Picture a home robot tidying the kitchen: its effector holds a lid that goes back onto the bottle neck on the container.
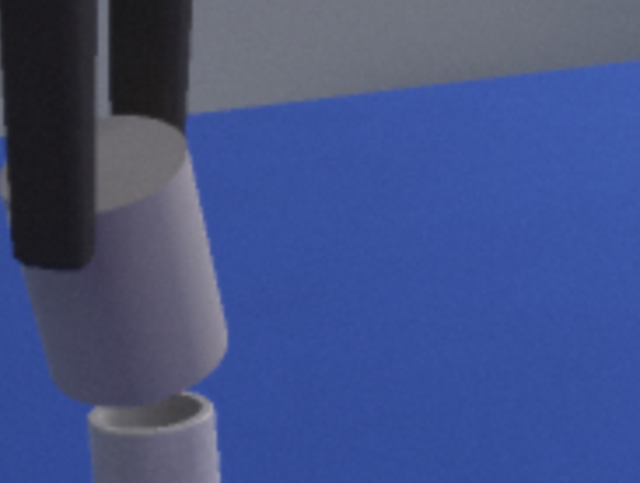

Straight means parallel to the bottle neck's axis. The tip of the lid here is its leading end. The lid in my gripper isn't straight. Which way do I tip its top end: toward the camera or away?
Away from the camera.
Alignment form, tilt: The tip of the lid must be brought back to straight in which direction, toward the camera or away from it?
The tip must be brought back 17° toward the camera.
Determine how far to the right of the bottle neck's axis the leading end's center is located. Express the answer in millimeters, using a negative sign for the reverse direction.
-1
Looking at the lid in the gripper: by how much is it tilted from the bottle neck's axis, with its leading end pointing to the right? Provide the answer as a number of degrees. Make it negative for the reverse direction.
7
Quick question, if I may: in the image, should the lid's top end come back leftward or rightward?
It should come back 7° rightward.
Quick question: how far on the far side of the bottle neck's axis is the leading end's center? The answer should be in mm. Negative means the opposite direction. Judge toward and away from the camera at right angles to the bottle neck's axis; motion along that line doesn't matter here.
1
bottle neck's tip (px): [150, 410]
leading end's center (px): [139, 353]
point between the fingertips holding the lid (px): [102, 229]
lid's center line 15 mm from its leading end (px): [112, 243]
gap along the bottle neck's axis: 7 mm
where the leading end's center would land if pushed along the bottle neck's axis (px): [145, 409]
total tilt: 18 degrees
